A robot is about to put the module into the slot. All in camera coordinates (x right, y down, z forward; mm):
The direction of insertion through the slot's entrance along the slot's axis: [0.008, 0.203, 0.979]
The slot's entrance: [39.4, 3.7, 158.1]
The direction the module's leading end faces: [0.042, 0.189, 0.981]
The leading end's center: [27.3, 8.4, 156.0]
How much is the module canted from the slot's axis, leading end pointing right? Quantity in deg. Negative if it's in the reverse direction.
2

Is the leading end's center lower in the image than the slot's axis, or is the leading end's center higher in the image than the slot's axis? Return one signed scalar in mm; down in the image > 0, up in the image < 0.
5.0

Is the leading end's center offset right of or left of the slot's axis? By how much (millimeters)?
Left, 12.1 mm

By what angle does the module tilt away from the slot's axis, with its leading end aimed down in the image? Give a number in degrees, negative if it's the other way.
-1
